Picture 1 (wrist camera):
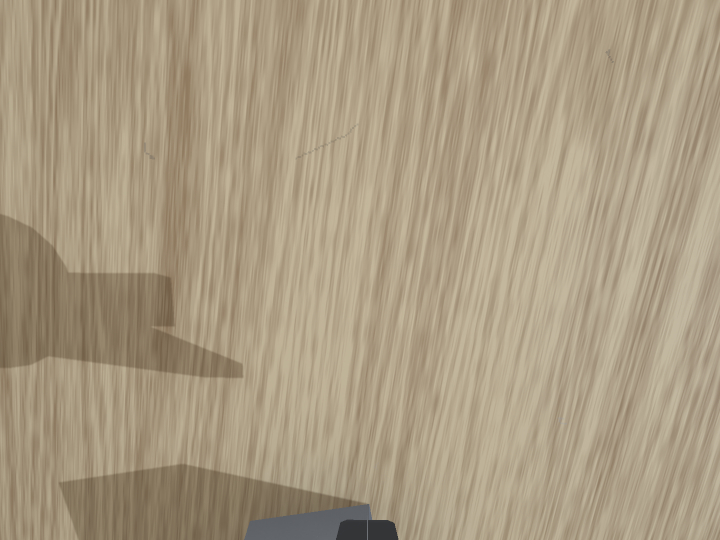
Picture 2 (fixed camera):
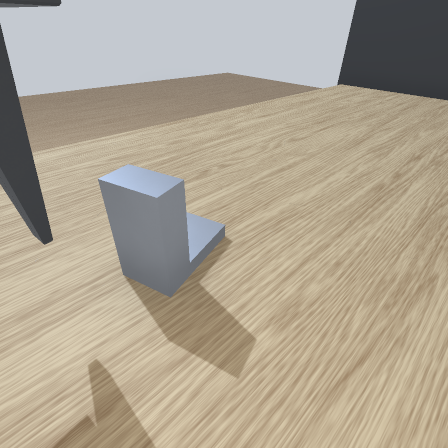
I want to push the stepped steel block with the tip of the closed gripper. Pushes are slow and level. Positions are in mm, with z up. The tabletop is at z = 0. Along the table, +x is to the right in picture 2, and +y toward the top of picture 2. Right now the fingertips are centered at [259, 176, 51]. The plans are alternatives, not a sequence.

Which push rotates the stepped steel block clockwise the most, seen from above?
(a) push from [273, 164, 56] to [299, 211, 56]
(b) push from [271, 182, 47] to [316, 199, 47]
(a)
